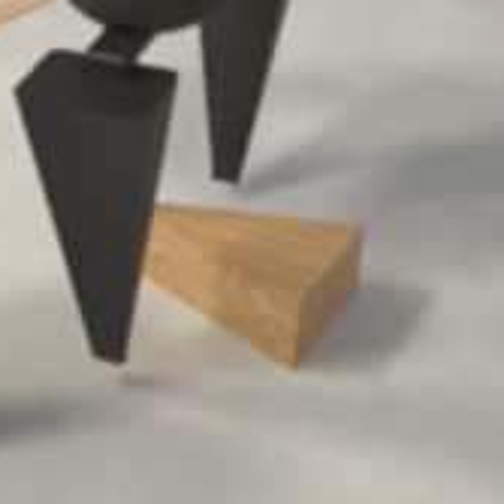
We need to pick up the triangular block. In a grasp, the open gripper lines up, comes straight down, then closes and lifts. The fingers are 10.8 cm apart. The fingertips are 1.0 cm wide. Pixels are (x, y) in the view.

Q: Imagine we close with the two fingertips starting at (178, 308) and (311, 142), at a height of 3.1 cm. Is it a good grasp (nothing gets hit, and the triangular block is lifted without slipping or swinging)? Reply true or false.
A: false
